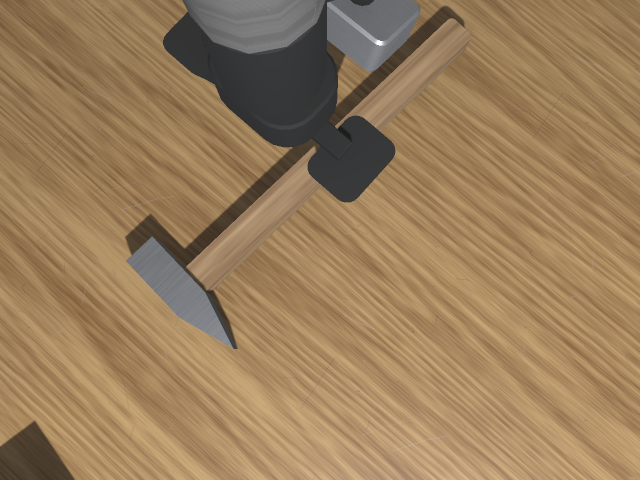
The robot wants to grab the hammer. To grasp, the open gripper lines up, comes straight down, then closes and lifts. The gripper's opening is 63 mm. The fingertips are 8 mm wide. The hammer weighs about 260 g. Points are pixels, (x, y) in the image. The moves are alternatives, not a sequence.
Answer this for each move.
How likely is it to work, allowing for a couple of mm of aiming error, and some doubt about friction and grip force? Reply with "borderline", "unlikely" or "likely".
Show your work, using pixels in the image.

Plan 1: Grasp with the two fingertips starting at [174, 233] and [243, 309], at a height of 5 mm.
Way in: clear.
The fingers overlap it by 11 mm from their tips.
Width at the pads: 18 mm
Once gripped, the pads press on it head-on.
Weight: about 260 g
Center of mass: [204, 268], 2 mm horizontally from the middle of where it's gripped
The pads can hold that.
Answer: likely

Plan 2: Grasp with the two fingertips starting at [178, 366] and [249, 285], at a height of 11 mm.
Way in: clear.
The fingers overlap it by 10 mm from their tips.
Width at the pads: 13 mm
Once gripped, the pads press on it about 15° from head-on.
Weight: about 260 g
Center of mass: [204, 268], 35 mm horizontally from the middle of where it's gripped
The pads can hold that.
Answer: likely

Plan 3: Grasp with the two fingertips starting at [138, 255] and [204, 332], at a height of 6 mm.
Way in: a finger hits the hammer at [206, 328].
Answer: unlikely

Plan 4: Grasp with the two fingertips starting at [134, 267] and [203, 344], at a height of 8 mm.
Way in: a finger hits the hammer at [134, 260].
Answer: unlikely

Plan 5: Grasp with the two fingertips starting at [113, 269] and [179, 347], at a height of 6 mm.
Way in: clear.
Between the pads: nothing. They close 7 mm to the side of it.
Answer: unlikely
